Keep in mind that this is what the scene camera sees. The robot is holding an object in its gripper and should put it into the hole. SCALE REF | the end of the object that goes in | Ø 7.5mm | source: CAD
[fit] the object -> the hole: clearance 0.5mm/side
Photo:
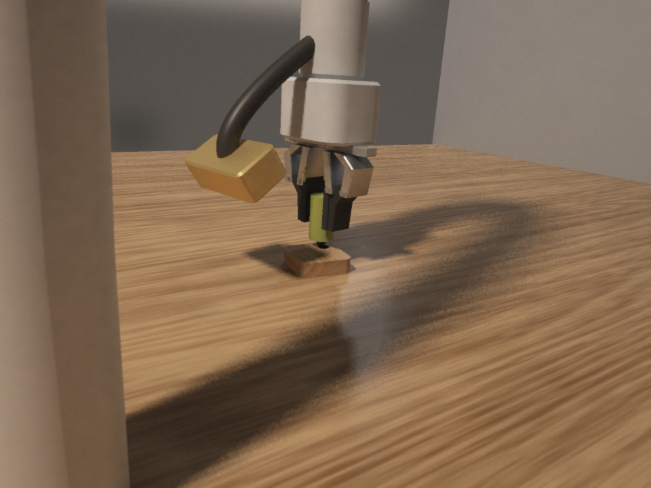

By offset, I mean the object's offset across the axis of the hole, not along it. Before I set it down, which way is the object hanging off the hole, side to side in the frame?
Left
